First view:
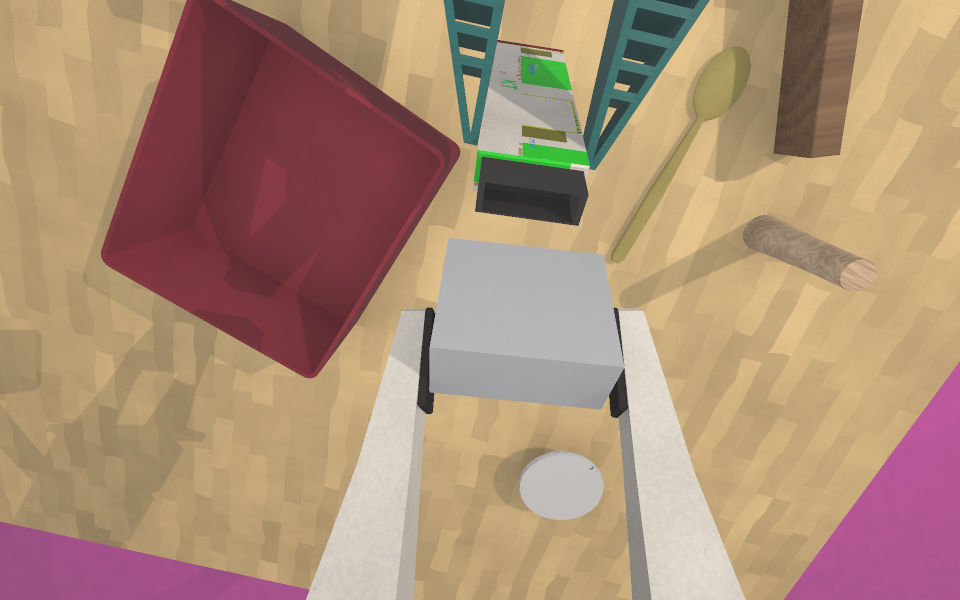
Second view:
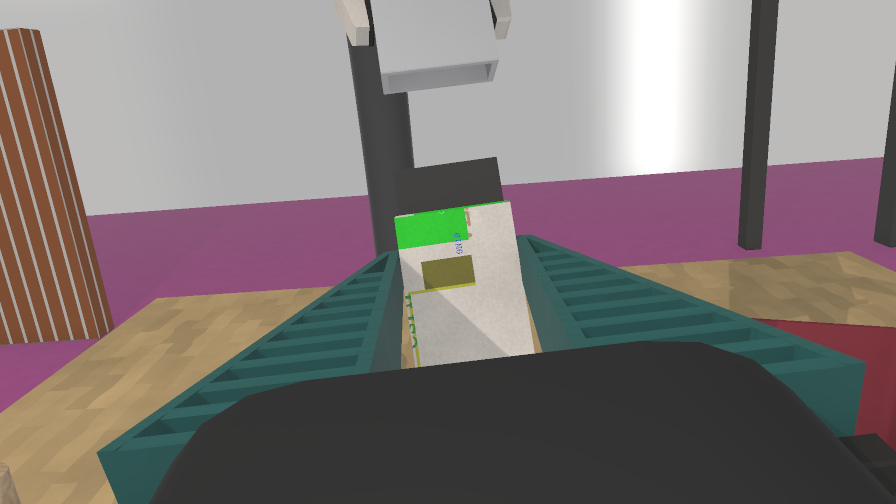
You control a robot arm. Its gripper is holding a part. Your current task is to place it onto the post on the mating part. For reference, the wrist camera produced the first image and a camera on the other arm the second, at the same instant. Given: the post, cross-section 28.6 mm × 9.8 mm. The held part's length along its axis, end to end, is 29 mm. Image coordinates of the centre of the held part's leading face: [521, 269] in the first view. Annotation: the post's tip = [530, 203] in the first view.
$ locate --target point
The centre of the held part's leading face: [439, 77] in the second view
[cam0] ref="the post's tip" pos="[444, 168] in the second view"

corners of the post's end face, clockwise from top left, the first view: [479, 179], [588, 195], [578, 226], [474, 211]
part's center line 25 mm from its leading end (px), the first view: [521, 361]
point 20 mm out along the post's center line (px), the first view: [532, 250]
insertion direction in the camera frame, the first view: [0.06, -0.70, 0.72]
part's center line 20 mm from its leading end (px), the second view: [429, 13]
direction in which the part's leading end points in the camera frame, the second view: [0.15, 0.98, -0.15]
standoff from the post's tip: 2.66 cm
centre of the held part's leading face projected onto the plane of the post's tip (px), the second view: [453, 167]
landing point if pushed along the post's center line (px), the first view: [520, 204]

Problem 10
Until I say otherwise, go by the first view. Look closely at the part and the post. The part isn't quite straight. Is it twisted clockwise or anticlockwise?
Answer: anticlockwise

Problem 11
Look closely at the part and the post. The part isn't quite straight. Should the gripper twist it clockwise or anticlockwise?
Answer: clockwise

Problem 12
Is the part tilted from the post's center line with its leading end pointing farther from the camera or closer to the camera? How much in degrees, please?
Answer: closer, 2.5 degrees

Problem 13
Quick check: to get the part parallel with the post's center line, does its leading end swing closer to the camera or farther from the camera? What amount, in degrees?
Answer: farther, 2.5 degrees

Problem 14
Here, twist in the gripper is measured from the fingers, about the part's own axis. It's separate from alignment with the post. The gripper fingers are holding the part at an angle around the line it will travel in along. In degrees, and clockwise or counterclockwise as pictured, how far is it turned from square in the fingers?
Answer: 8.6 degrees, clockwise

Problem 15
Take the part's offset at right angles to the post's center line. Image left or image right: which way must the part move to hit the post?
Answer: Image right

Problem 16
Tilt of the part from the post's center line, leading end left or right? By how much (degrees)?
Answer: right, 0.4 degrees

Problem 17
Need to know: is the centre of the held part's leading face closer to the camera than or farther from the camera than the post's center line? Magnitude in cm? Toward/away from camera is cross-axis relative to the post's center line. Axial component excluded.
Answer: farther, 0.02 cm
